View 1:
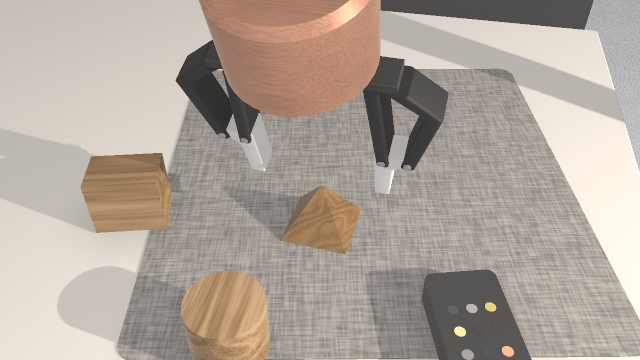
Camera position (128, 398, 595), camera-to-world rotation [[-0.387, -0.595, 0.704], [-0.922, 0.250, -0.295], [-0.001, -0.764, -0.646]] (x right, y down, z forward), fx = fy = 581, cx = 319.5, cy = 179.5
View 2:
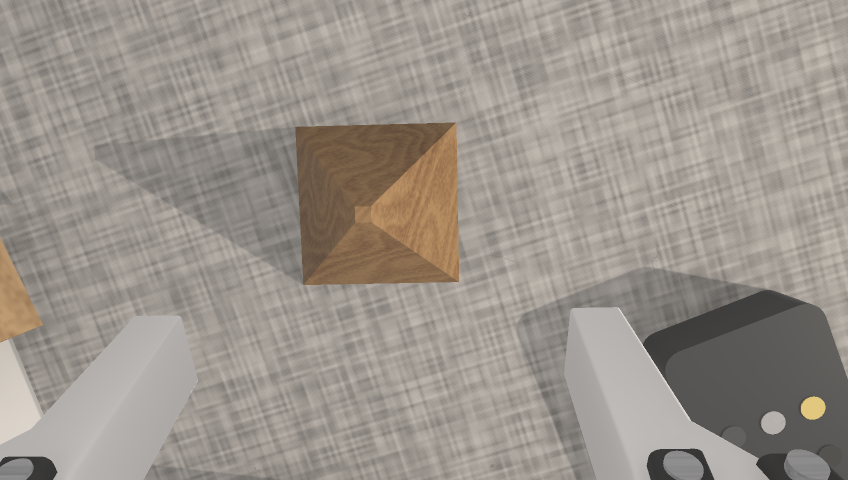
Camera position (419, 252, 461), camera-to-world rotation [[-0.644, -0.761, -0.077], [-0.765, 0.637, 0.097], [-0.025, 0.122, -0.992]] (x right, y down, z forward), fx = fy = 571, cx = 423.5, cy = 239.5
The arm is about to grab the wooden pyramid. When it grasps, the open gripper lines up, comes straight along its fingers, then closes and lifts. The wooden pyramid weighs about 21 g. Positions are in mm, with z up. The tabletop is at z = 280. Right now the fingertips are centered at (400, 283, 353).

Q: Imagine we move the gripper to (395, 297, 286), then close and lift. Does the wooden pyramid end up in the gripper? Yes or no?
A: No
